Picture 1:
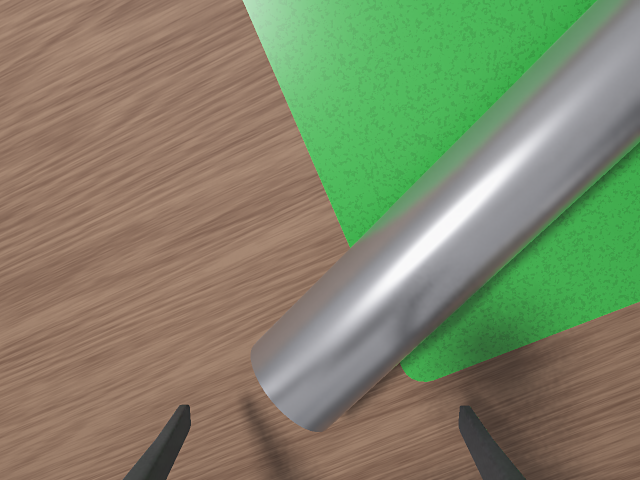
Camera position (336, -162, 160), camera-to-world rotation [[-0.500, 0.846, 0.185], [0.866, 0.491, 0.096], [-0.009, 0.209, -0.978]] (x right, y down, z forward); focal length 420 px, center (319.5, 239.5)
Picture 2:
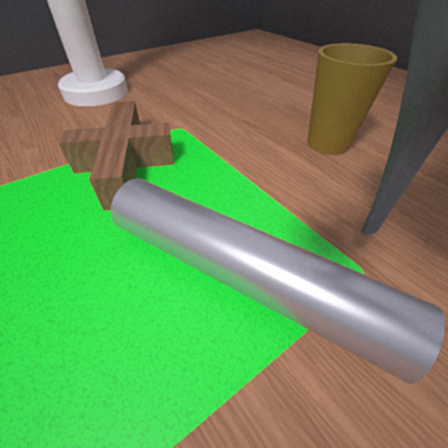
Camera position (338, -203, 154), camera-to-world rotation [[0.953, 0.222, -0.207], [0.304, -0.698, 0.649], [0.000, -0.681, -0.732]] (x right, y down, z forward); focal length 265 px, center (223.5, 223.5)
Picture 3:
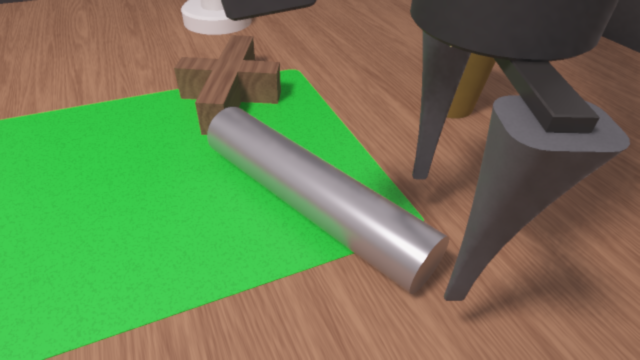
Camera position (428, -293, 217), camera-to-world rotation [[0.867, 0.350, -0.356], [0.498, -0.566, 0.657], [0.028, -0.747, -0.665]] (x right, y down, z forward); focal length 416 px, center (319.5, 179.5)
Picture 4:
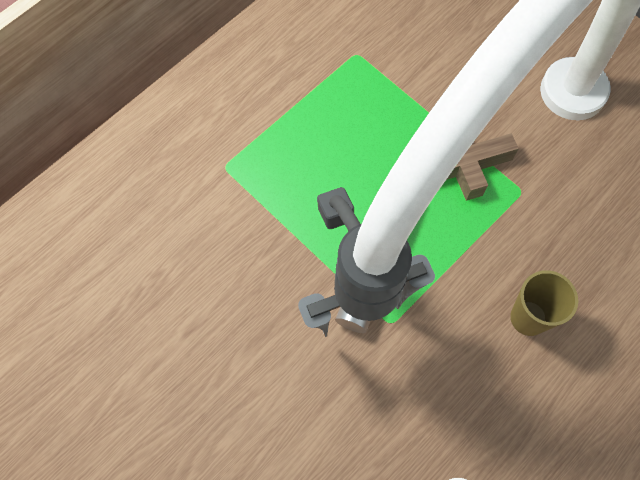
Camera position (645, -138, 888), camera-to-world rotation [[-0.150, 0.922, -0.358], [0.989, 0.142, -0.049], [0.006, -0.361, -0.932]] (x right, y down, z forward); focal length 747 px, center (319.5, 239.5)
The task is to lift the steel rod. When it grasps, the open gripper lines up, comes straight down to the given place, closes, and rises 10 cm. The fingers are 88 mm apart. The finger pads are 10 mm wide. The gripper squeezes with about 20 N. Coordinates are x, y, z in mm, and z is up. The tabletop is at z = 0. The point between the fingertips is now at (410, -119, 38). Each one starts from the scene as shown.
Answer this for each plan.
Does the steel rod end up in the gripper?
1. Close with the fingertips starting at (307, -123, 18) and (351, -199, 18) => No.
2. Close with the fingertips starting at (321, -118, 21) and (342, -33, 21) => No.
